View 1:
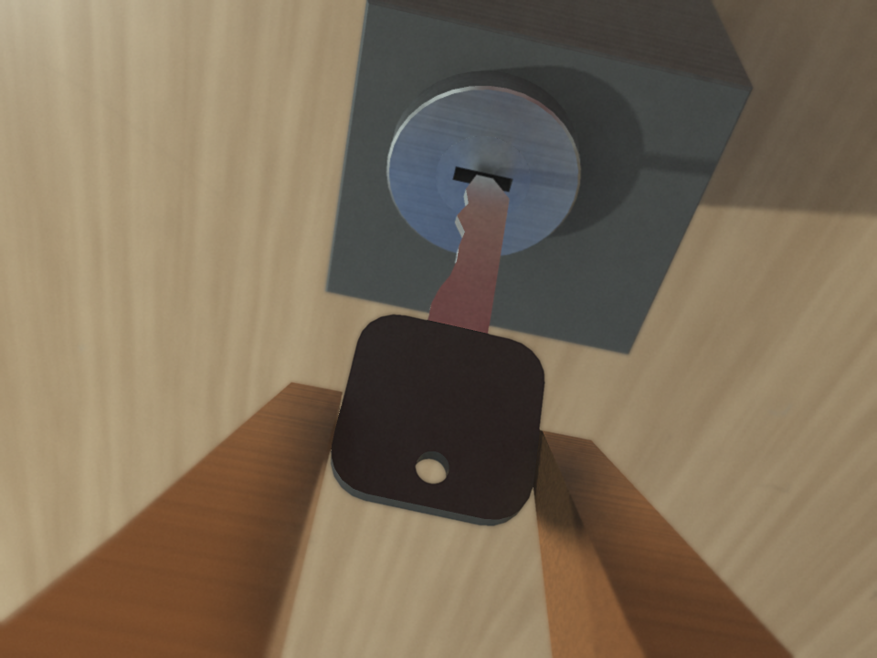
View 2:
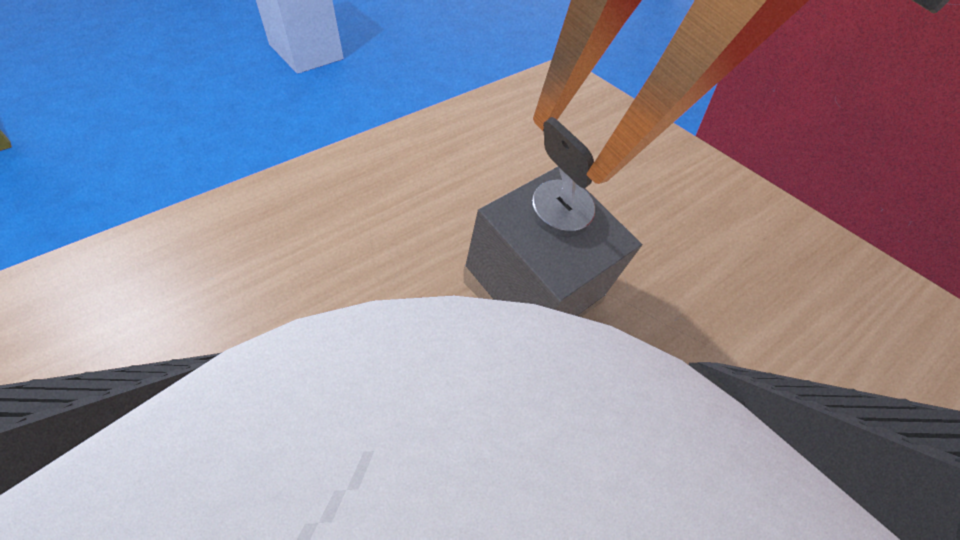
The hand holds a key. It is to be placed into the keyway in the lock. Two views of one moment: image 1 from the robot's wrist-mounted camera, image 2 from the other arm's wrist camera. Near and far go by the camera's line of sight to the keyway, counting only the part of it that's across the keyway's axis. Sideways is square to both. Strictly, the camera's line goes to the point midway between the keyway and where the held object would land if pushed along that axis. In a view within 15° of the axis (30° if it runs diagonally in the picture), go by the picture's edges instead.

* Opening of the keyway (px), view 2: [564, 203]
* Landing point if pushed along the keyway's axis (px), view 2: [565, 203]
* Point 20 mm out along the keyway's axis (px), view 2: [577, 174]
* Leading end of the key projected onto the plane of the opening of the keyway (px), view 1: [484, 175]
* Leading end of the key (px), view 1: [483, 180]
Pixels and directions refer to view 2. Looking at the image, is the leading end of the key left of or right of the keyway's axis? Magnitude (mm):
Right, 0.4 mm
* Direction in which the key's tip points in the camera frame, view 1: [0.16, -0.85, 0.50]
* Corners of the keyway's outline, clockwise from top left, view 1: [455, 166], [513, 178], [509, 192], [452, 179]
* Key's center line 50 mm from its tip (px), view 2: [568, 136]
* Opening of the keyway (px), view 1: [482, 179]
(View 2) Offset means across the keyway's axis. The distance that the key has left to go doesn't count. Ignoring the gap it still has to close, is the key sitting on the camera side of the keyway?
No
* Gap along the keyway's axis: 1.7 mm
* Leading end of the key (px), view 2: [566, 200]
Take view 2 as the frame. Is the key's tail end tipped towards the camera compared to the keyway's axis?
Yes
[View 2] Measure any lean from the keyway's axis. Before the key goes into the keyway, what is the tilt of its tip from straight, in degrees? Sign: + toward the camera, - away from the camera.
-17°
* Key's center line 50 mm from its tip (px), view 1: [425, 500]
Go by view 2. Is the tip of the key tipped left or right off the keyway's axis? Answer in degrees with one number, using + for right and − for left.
10
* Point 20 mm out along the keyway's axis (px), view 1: [476, 254]
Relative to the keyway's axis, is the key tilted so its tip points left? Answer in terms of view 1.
No
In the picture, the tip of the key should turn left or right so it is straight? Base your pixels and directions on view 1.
left
